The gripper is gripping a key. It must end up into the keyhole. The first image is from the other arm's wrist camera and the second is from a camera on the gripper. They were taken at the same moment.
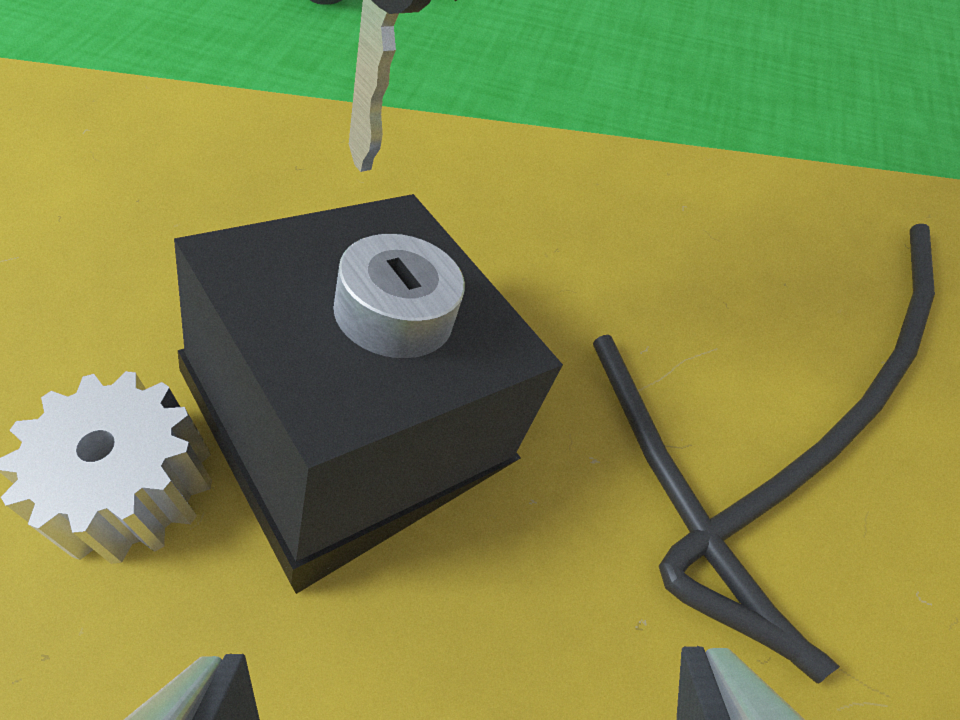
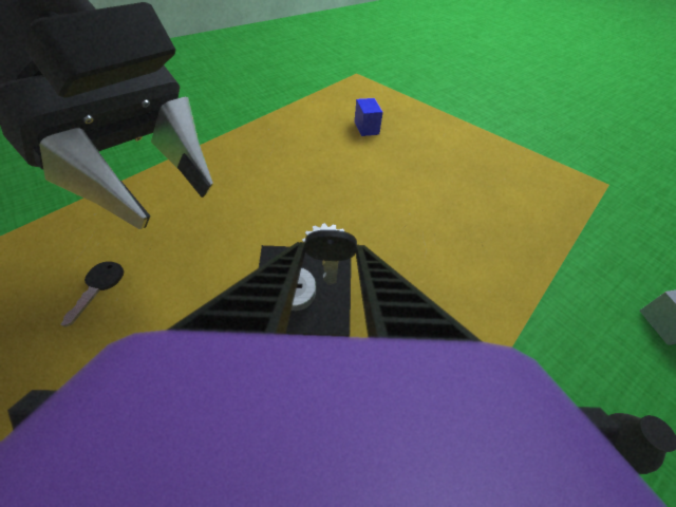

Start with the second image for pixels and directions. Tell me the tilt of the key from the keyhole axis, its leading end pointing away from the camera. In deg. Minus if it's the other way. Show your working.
Leading end at (329, 282)
50 mm back along its center line: (331, 242)
If it were straight, that would be at (330, 245)
The difference has a component of 2.7 px away from the camera
At about 1.83 px/mm, that's 2.7 / 1.83 = 1.5 mm
Its rear end leans asin(1.5 / 50) = 2° that way, so its leading end points toward the camera
Answer: -2
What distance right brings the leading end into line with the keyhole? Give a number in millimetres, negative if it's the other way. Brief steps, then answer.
Leading end at (329, 282), keyhole at (295, 285)
Gap along the axis ≈ 10.8 mm
Pushed straight in, it lands at (328, 288)
Its miss has a component of 33.5 px right
Scale that way ≈ 1.57 px/mm
Offset = 33.5 / 1.57 = 21.3 mm
Answer: -21.3
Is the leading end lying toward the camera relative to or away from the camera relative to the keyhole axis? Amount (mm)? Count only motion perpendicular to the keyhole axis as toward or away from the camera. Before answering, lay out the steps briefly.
The second image: leading end at (329, 282), keyhole at (295, 285)
The first image: leading end at (362, 167), keyhole at (403, 273)
Let g be the gap along the axis, d the offset away from the second image's camera, and s the offset to the right in the second image
s ≈ 21.4 mm
In the second image it looks -2.4 mm out along the axis: 0.36 g + 0.93 d - 0.12 s = -2.4
In the first image it looks 19.4 mm out along the axis: 0.76 g - 0.48 d + 0.44 s = 19.4
Solving: g = 10.6 mm, d = -3.9 mm
Answer: Toward, 3.9 mm
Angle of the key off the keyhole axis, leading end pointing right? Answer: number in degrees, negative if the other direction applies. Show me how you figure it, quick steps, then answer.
Leading end at (329, 282)
50 mm back along its center line: (331, 242)
If it were straight, that would be at (330, 245)
The difference has a component of 0.4 px right
At about 2.05 px/mm, that's 0.4 / 2.05 = 0.2 mm
Its rear end leans asin(0.2 / 50) = 0° that way
Answer: 0
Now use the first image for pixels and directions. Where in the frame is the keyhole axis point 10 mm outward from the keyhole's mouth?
(412, 235)
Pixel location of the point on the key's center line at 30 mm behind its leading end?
(380, 21)
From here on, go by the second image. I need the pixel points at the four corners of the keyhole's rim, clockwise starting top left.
(288, 283), (302, 283), (302, 288), (287, 287)
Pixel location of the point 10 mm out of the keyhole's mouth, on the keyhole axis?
(294, 280)
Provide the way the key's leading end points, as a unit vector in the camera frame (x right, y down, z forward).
[-0.05, 0.47, 0.88]
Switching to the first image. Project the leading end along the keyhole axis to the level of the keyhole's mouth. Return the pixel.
(356, 209)
